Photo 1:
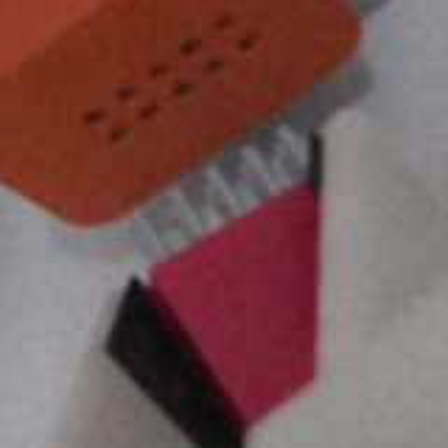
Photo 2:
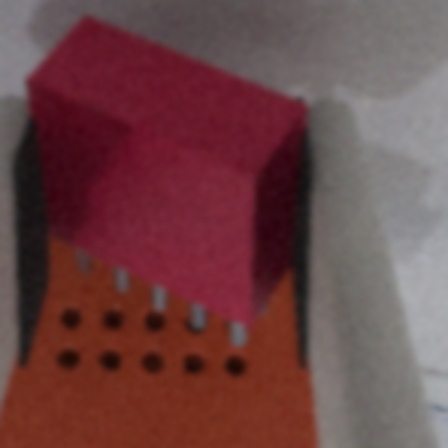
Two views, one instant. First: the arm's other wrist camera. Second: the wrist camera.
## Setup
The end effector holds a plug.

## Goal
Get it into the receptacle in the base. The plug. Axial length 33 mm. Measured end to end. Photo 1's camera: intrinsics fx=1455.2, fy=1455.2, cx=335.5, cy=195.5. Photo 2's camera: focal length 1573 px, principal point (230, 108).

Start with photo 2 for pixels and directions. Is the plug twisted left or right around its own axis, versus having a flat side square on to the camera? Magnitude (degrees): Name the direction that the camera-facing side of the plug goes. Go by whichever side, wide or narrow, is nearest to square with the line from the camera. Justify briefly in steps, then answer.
Across its leading end, its midline runs from (90, 249) to (256, 326)
Square to the camera, that would run from (74, 290) to (267, 283)
So it's rolled about 32° left
So: left, 32°
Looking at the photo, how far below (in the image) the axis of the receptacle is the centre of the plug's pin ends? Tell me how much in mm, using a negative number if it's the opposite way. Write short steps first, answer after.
Leading end at (171, 287), receptacle at (153, 340)
Gap along the axis ≈ 13.3 mm
Pushed straight in, it lands at (165, 315)
Its miss has a component of 25.1 px toward the top of the picture
Scale that way ≈ 7.94 px/mm
Offset = 25.1 / 7.94 = 3.2 mm
So: -3.2
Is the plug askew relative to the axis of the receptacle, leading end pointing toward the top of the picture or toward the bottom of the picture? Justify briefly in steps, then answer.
Leading end at (171, 287)
30 mm back along its center line: (166, 111)
If it were straight, that would be at (188, 206)
The difference has a component of 101.9 px toward the top of the picture
At about 9.39 px/mm, that's 101.9 / 9.39 = 10.9 mm
Its back end leans asin(10.9 / 30) = 21° that way, so its leading end points toward the bottom of the picture
So: down
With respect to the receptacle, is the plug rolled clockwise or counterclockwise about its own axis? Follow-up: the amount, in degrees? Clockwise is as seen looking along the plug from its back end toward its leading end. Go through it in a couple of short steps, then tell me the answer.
Across its leading end, its midline runs from (90, 249) to (256, 326)
Matched to the receptacle, that would run from (75, 286) to (267, 288)
So it's rolled about 29° clockwise
So: clockwise, 29°
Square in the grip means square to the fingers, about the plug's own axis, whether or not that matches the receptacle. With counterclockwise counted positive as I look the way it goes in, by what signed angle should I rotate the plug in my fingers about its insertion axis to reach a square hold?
29°
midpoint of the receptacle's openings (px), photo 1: (172, 82)
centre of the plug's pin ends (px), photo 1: (209, 178)
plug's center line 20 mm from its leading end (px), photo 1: (301, 313)
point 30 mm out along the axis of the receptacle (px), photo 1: (247, 271)
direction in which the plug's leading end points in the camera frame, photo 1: [-0.55, -0.79, 0.27]
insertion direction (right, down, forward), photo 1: [-0.34, -0.75, 0.57]
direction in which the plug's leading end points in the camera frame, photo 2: [-0.01, 0.68, 0.73]
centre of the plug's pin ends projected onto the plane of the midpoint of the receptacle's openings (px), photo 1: (178, 99)
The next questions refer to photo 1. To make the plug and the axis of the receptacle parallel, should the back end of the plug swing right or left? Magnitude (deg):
left, 12°
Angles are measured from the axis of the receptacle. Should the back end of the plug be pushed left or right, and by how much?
Left, 12°
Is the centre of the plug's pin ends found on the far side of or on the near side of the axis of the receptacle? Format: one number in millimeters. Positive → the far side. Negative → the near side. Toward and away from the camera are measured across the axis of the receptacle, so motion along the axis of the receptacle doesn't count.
3.5
